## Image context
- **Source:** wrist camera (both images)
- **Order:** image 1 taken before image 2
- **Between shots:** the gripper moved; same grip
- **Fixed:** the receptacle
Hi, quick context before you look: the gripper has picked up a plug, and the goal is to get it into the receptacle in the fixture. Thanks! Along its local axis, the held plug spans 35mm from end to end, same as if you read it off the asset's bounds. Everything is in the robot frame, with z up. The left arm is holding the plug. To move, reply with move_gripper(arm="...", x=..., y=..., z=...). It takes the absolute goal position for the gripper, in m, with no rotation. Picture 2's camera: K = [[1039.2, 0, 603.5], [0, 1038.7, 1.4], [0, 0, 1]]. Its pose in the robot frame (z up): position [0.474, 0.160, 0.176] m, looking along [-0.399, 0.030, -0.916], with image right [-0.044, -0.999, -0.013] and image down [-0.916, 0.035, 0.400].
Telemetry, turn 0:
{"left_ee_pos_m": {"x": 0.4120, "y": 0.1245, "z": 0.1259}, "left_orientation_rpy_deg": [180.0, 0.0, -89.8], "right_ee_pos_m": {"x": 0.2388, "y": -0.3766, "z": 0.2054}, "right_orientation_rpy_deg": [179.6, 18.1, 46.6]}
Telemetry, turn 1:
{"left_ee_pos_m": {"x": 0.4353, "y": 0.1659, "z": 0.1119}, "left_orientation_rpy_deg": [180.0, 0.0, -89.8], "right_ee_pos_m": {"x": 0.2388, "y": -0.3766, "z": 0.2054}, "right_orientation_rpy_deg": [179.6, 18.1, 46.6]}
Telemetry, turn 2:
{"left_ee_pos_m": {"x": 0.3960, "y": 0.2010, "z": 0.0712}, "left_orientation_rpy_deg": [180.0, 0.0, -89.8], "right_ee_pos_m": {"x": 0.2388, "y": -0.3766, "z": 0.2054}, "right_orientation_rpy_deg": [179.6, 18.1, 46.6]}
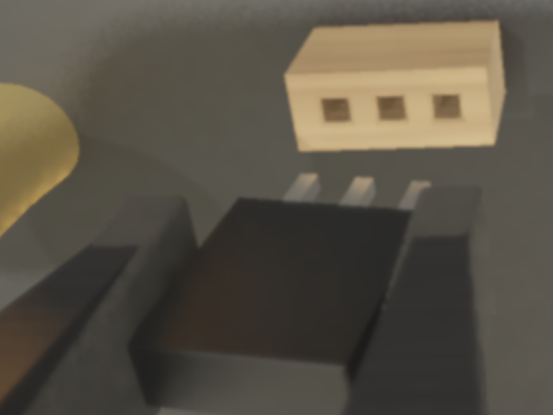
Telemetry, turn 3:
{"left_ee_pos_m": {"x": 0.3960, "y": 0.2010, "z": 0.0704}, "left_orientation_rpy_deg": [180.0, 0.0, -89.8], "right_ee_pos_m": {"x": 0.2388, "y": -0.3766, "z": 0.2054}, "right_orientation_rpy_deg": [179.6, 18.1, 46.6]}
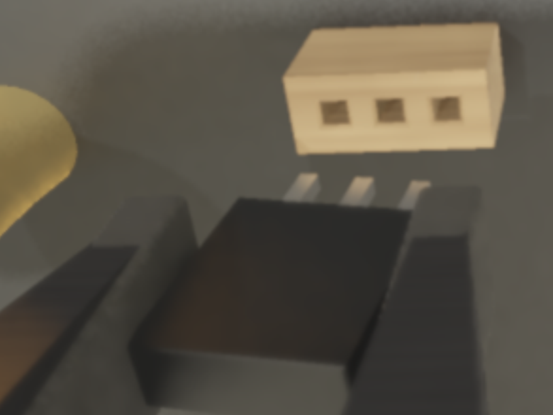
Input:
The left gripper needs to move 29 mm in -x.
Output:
move_gripper(arm="left", x=0.3670, y=0.2010, z=0.0704)
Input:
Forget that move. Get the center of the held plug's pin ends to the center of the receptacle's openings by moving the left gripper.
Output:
move_gripper(arm="left", x=0.4012, y=0.1992, z=0.0599)
